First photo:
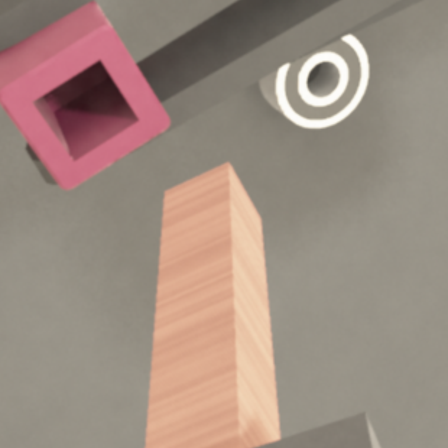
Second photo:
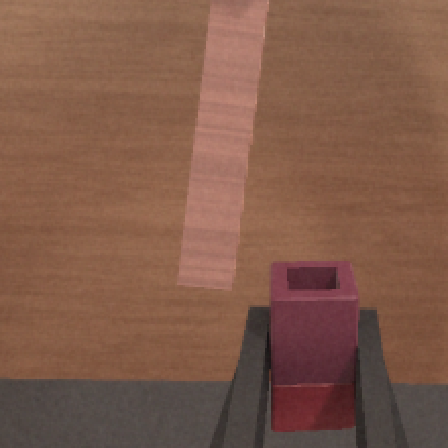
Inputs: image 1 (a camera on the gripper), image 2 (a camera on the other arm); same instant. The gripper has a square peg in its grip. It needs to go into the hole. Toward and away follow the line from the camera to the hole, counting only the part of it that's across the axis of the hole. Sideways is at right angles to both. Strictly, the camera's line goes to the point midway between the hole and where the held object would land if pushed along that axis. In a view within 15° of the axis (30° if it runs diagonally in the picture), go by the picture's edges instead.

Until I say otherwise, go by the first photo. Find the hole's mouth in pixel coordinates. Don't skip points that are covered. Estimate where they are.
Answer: (86, 111)
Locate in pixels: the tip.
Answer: (213, 205)
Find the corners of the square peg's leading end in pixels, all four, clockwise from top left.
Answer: (164, 191), (228, 162), (260, 218), (197, 246)
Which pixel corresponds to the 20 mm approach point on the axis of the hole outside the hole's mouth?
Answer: (128, 197)
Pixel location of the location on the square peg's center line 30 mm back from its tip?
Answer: (214, 371)
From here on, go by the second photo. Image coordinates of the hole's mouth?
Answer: (313, 278)
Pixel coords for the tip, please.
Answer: (207, 281)
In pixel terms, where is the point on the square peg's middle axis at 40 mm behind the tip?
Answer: (239, 10)
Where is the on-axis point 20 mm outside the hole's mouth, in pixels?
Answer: (315, 158)
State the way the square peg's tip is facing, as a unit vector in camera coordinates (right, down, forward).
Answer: [-0.13, 0.99, 0.07]
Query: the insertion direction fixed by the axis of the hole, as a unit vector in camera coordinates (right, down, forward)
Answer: [-0.03, 0.95, 0.33]
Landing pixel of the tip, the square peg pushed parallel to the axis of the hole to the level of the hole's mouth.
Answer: (207, 297)
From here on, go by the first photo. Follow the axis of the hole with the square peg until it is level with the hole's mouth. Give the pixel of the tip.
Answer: (206, 194)
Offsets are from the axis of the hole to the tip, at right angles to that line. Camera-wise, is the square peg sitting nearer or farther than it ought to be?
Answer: farther
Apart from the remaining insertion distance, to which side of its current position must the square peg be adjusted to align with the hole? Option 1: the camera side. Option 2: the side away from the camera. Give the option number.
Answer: 1
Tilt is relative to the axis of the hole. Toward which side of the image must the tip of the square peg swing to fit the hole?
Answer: Left
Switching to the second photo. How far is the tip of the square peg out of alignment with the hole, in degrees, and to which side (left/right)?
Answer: 8 degrees, left
